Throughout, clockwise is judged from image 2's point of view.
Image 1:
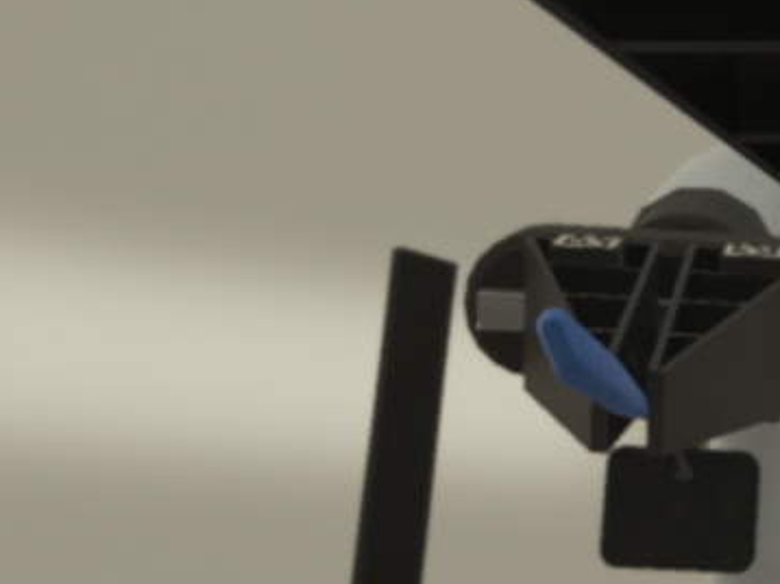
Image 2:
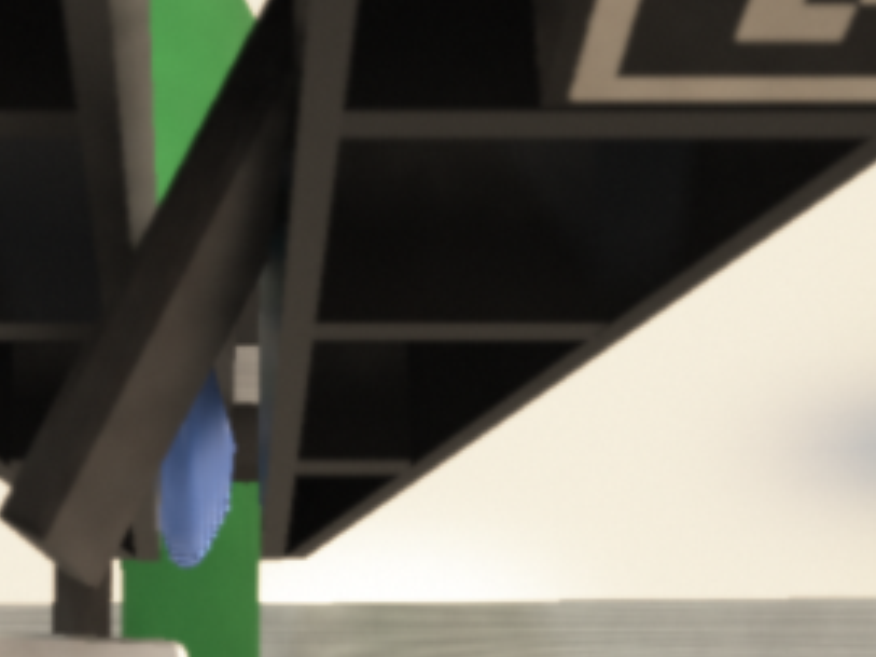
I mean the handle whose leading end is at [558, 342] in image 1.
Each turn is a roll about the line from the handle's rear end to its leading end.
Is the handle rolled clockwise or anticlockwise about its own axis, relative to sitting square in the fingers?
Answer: clockwise
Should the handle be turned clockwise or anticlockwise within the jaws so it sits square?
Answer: anticlockwise
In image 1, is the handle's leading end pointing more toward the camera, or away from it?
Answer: toward
